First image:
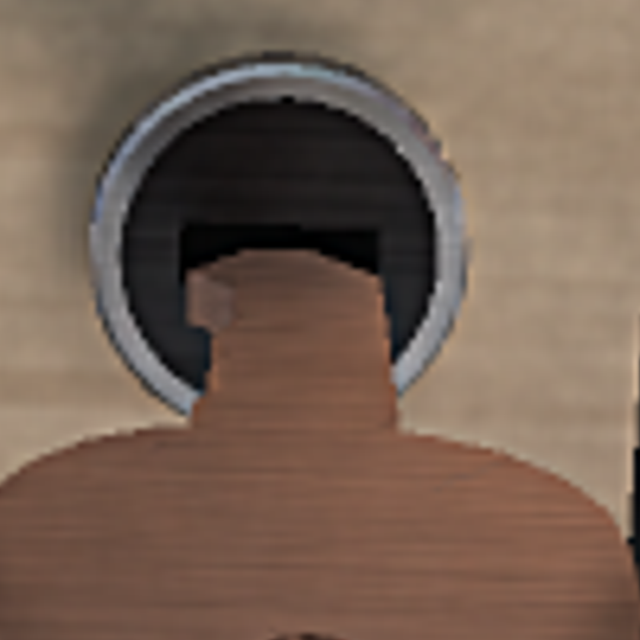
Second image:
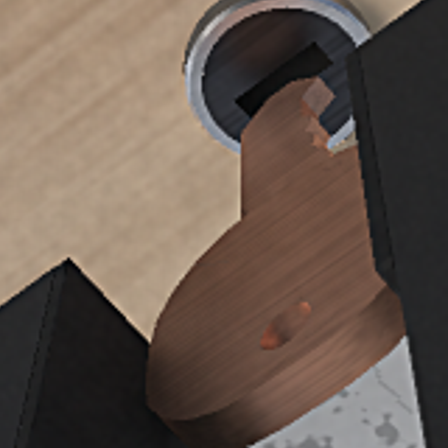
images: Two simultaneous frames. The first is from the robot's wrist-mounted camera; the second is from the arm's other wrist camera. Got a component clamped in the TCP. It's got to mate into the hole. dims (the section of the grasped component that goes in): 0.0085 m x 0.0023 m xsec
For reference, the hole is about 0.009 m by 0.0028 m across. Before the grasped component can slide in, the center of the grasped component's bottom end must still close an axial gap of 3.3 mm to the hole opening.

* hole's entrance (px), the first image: (279, 255)
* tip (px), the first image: (279, 273)
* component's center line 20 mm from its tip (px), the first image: (293, 468)
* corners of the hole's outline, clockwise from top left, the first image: (181, 221), (380, 228), (377, 289), (178, 283)
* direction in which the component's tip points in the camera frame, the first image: [-0.04, -0.17, 0.98]
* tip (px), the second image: (288, 99)
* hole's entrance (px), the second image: (283, 81)
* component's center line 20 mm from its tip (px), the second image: (294, 206)
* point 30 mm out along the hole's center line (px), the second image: (322, 281)
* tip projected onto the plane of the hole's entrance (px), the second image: (284, 81)
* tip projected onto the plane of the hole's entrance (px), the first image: (277, 254)
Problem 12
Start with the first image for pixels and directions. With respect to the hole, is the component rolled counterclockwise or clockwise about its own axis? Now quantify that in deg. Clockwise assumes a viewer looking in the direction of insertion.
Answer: 0.0°
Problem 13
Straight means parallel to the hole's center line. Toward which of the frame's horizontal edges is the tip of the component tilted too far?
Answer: Toward the top edge
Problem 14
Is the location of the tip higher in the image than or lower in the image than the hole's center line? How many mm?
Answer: 0.0 mm
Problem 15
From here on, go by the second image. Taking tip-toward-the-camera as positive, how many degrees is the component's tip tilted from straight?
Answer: -6.3 degrees
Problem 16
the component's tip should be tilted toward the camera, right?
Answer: yes
